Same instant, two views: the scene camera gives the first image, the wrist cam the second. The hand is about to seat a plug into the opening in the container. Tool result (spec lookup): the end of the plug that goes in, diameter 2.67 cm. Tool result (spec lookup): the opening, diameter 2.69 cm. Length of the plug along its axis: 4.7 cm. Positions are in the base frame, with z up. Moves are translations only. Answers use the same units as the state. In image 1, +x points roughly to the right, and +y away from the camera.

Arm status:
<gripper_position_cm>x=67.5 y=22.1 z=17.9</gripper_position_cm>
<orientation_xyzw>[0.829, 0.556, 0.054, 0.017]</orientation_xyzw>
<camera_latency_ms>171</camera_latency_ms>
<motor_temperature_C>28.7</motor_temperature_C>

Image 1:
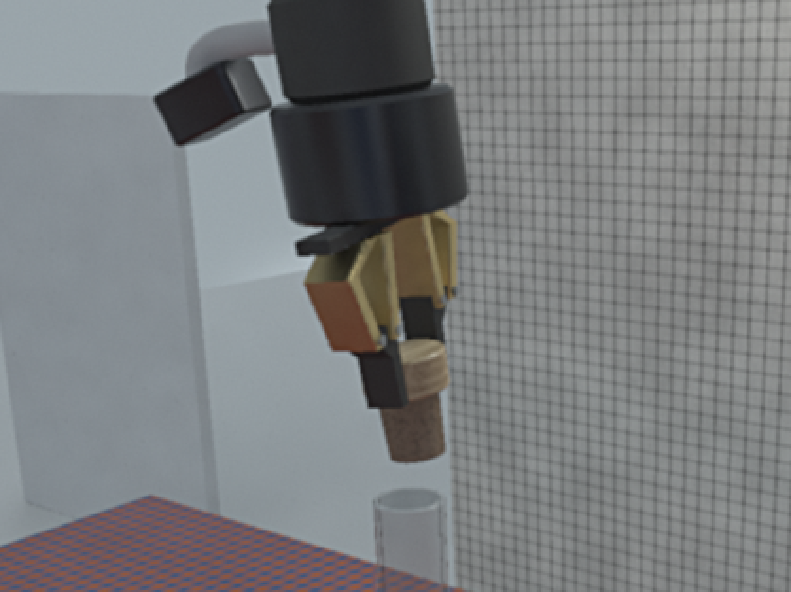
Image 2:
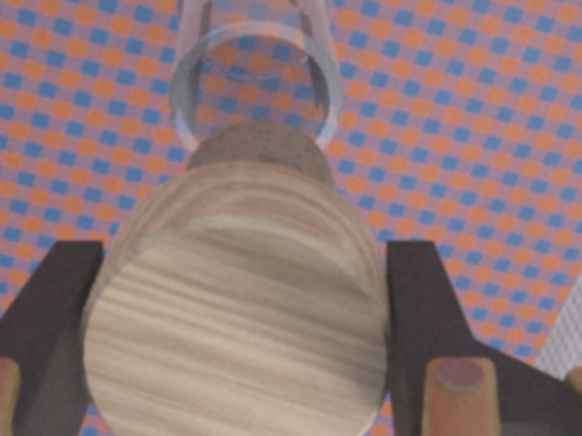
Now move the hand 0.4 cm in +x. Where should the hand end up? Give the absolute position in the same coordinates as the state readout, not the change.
x=67.9 y=22.1 z=17.9
